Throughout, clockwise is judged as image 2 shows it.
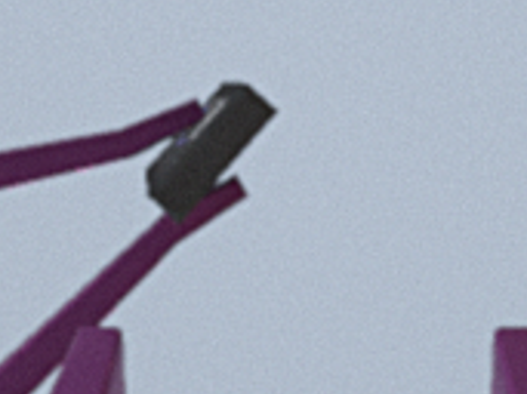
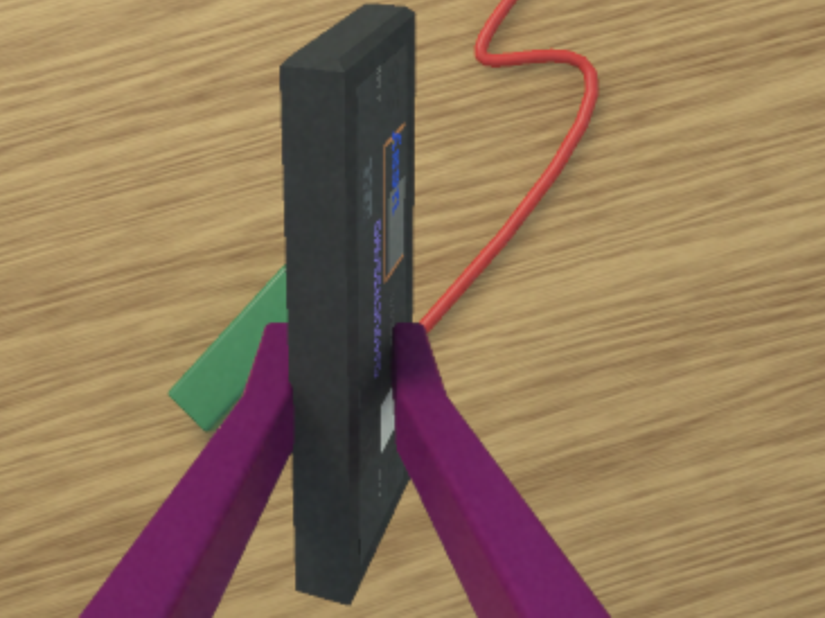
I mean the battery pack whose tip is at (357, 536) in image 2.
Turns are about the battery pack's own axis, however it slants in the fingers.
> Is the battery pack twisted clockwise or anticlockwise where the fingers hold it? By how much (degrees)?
20 degrees clockwise
